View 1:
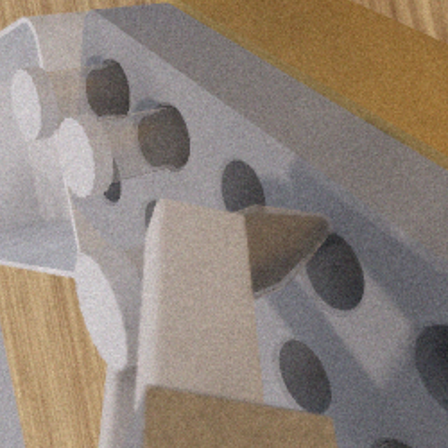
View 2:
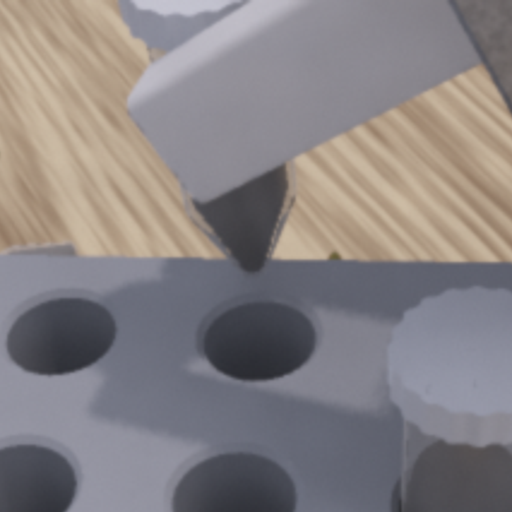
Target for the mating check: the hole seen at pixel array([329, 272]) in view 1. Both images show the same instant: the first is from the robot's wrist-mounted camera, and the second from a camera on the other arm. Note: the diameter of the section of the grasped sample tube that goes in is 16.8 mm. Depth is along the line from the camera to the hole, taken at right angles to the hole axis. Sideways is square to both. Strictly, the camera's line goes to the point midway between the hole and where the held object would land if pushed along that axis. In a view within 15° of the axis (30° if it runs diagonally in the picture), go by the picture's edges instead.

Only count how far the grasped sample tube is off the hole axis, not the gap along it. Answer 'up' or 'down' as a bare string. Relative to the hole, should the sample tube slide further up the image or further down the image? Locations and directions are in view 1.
down
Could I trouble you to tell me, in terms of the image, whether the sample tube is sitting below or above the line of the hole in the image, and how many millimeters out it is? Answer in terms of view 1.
Above, 9.4 mm
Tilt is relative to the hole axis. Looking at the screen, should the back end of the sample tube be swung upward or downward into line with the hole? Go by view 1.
upward
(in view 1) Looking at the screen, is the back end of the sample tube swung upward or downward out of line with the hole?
downward
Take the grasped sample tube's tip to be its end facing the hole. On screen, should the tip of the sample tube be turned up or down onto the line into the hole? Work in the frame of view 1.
down
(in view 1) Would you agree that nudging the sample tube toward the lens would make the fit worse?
Yes
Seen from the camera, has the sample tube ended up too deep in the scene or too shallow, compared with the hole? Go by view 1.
Too shallow
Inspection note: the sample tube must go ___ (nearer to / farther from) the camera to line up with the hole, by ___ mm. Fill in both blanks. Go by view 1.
Farther from, 7.8 mm
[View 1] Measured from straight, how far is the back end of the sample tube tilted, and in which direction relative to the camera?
6°, away from the camera
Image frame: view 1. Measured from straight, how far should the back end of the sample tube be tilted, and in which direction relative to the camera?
6°, toward the camera
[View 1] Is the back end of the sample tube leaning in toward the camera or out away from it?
away
